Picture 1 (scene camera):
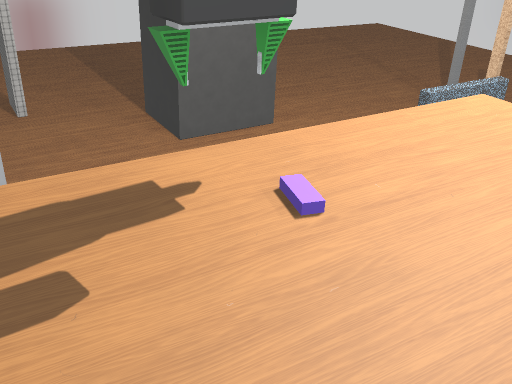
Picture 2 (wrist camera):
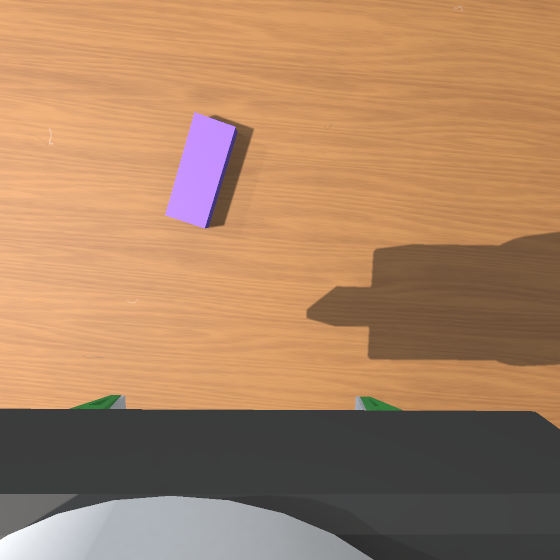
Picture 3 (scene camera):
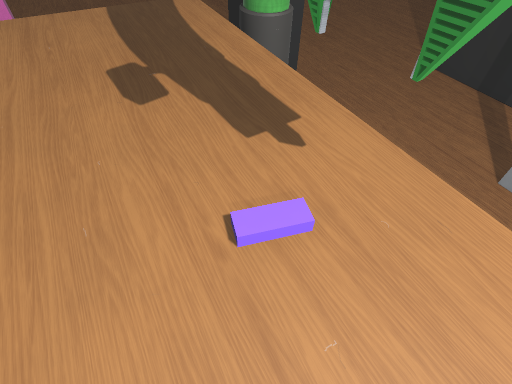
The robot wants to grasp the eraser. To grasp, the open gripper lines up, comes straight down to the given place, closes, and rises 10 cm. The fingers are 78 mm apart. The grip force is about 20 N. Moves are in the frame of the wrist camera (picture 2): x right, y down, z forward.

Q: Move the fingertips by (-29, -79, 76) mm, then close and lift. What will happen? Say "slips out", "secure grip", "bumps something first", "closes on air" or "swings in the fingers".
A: secure grip
